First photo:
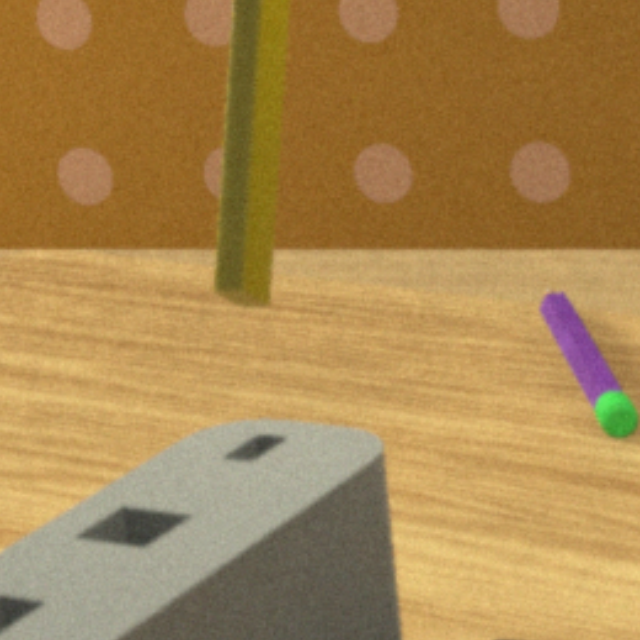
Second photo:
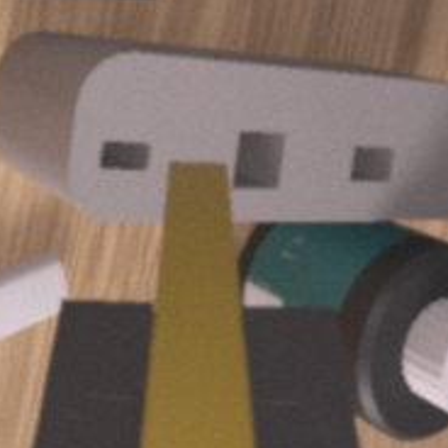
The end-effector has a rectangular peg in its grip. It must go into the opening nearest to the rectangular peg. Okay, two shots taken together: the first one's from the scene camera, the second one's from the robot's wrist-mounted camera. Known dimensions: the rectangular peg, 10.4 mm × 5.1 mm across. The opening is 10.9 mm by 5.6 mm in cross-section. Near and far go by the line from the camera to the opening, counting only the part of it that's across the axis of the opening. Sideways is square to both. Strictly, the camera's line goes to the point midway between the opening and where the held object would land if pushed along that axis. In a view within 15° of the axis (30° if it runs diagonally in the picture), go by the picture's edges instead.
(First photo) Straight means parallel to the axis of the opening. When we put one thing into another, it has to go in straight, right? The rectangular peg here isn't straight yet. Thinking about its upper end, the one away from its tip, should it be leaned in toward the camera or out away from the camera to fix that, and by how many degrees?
In toward the camera, 30.7 degrees.
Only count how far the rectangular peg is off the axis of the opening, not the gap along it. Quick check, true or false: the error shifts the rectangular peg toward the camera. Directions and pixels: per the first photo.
True
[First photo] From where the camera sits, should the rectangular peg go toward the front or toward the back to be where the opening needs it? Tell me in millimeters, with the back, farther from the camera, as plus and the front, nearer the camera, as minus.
+2.0 mm
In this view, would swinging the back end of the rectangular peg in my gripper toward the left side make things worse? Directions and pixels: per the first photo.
No
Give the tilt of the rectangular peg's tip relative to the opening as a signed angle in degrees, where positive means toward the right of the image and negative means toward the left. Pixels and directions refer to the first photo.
-10.2°
